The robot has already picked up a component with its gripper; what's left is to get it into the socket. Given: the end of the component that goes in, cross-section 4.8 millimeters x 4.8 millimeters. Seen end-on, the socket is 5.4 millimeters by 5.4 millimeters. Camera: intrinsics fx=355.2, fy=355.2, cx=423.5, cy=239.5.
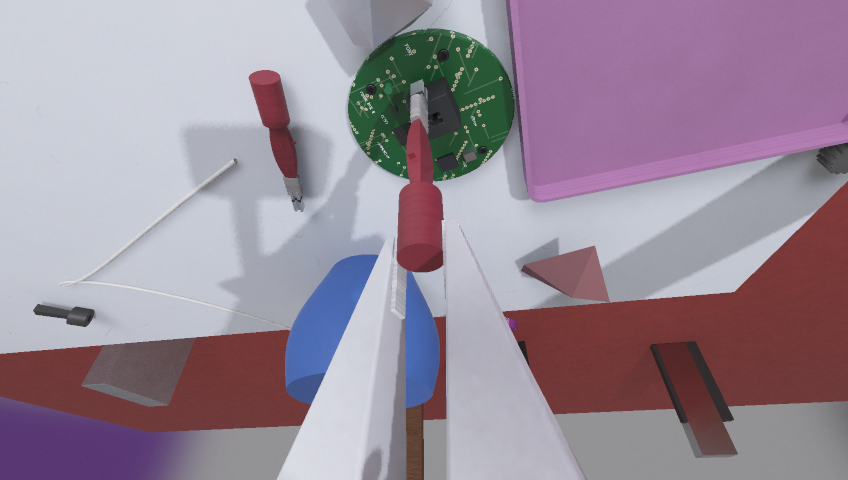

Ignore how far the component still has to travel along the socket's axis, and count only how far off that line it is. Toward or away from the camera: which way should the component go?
Away from the camera

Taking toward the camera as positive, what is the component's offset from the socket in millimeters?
15.7 mm

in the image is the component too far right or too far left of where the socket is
too far left

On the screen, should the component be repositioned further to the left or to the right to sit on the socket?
It should be repositioned further to the right.

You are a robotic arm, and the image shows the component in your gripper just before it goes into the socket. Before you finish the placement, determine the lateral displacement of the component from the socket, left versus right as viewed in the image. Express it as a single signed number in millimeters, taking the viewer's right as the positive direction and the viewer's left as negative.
-6.2 mm
